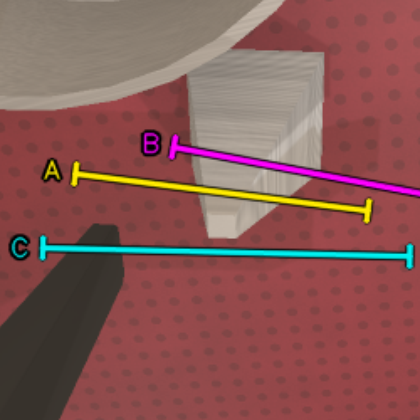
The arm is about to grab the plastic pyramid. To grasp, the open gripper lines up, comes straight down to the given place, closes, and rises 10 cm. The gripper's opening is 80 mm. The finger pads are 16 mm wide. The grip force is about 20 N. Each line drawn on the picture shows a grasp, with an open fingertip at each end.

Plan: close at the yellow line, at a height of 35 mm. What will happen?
It's held firmly, and lifts cleanly.
